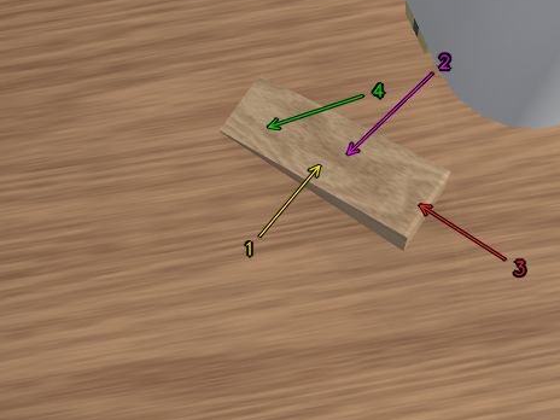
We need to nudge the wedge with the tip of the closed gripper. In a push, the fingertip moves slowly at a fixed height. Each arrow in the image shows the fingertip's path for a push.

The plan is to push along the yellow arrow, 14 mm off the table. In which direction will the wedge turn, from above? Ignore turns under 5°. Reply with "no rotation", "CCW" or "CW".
CW
